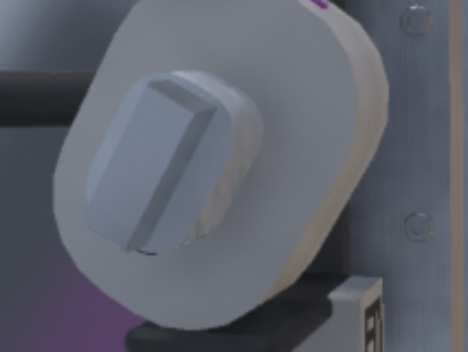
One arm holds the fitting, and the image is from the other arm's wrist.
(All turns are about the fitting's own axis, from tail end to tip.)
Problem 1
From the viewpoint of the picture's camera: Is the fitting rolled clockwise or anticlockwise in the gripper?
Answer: Clockwise
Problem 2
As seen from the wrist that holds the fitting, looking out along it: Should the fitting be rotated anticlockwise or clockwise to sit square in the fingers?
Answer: Clockwise
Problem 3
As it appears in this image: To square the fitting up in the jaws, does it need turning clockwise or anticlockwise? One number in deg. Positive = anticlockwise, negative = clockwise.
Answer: 31
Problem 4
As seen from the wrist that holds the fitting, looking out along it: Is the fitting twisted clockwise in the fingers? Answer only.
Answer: No
